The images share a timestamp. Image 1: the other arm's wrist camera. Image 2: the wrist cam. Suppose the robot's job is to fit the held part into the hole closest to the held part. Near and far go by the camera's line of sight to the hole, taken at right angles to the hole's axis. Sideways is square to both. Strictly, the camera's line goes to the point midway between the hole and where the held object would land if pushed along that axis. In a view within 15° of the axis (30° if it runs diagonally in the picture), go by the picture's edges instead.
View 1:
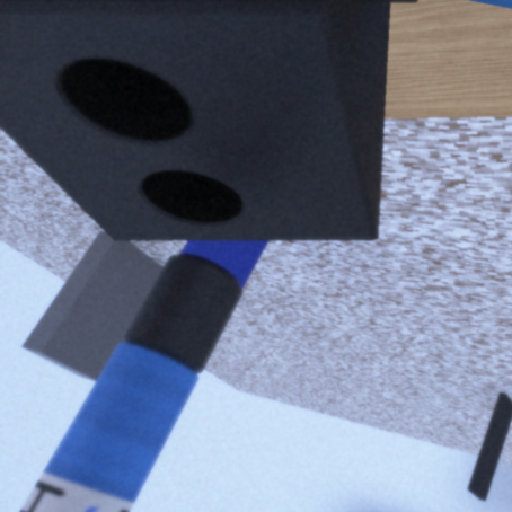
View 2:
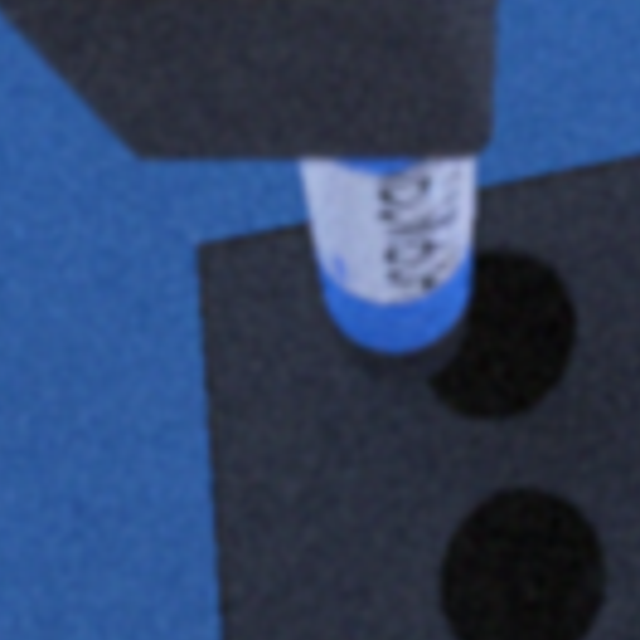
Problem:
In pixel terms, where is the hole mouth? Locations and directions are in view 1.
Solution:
x=193, y=200

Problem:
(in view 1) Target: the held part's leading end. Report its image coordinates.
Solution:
x=209, y=271

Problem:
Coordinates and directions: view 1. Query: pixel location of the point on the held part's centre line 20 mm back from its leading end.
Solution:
x=138, y=400

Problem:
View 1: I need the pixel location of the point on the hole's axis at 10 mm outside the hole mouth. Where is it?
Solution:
x=182, y=259

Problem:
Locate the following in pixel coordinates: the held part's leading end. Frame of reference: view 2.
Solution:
x=399, y=317

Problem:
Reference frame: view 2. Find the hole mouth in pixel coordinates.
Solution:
x=493, y=332

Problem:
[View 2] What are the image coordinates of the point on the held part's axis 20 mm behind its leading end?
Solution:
x=395, y=262

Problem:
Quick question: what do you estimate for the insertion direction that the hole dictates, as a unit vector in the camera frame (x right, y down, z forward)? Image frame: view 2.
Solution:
[0.21, 0.36, 0.91]

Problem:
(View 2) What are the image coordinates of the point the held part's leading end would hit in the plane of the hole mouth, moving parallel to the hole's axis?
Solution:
x=445, y=343

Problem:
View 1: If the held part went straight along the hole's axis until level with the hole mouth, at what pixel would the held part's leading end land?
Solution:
x=221, y=200

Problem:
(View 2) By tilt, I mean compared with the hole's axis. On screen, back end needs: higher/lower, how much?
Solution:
Lower, 10°

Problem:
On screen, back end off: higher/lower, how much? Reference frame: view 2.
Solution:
Higher, 10°

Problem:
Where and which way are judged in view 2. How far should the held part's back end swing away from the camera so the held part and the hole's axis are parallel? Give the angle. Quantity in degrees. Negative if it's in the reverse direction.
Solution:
+15

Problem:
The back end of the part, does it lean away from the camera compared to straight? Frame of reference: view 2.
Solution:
No

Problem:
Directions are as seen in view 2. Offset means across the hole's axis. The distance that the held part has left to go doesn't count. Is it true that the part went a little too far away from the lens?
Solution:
Yes

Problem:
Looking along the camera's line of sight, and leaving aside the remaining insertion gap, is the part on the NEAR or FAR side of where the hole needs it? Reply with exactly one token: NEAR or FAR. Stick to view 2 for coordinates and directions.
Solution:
FAR
